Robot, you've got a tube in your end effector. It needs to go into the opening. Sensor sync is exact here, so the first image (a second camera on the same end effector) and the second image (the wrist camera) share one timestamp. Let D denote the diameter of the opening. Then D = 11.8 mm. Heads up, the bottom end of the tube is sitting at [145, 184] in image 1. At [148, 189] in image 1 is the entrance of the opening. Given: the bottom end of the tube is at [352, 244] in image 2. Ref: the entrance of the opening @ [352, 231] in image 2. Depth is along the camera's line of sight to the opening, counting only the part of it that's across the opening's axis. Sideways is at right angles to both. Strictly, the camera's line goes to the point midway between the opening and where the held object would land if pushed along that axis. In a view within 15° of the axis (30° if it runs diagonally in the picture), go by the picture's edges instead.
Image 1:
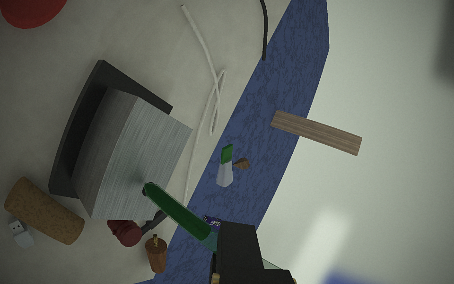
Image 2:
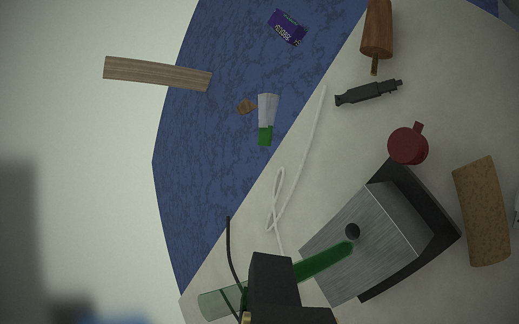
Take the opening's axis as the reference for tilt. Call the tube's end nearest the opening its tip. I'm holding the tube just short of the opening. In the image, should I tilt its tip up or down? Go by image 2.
Down
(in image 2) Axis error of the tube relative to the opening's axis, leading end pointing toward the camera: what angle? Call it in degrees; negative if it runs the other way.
-1
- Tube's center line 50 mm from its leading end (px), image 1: [195, 226]
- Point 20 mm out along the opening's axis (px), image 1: [166, 203]
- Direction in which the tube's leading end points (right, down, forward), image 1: [-0.79, -0.33, 0.52]
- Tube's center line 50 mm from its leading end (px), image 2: [302, 270]
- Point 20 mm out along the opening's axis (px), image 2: [335, 238]
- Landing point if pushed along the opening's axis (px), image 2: [354, 243]
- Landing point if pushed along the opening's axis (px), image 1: [143, 182]
